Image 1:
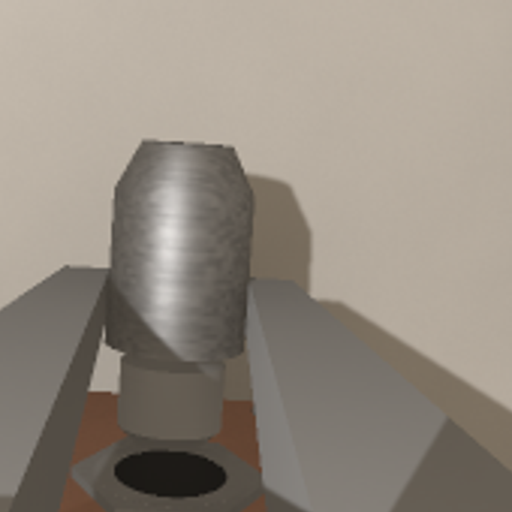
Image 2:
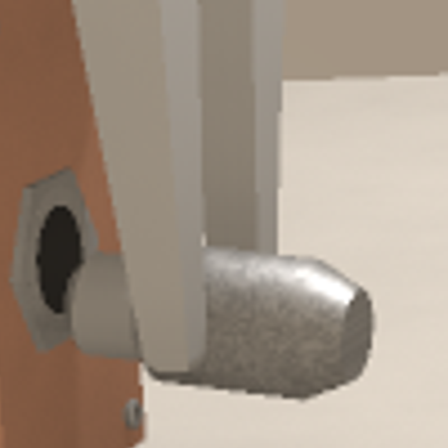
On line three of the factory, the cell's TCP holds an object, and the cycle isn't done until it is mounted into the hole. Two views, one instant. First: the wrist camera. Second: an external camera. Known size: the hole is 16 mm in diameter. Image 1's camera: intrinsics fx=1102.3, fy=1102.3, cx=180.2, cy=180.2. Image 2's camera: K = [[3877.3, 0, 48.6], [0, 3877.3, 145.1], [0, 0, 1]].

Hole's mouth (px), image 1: (170, 473)
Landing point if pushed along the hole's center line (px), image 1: (166, 454)
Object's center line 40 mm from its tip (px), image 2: (335, 332)
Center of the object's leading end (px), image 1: (167, 439)
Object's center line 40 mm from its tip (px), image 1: (186, 166)
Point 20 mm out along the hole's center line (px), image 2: (185, 261)
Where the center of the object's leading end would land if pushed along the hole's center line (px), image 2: (65, 301)
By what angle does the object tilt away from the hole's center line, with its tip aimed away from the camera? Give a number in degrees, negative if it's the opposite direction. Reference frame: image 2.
-1
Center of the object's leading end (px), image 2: (79, 301)
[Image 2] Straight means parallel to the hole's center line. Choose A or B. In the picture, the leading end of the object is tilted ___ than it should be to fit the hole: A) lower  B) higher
B
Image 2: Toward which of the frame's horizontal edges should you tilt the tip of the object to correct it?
Toward the bottom edge
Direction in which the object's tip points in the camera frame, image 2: [-0.91, -0.09, 0.41]
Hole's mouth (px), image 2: (59, 259)
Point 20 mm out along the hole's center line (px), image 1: (179, 335)
